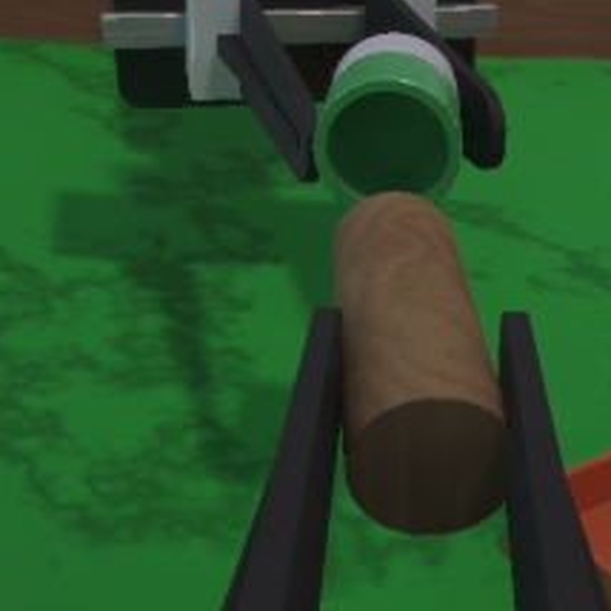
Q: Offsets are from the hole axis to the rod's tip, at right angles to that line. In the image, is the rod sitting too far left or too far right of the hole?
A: Right
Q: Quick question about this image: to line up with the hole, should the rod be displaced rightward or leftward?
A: It should be displaced leftward.
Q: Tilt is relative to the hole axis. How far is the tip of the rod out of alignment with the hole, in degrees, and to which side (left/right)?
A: 6 degrees, left
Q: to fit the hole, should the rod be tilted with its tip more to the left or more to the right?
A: right
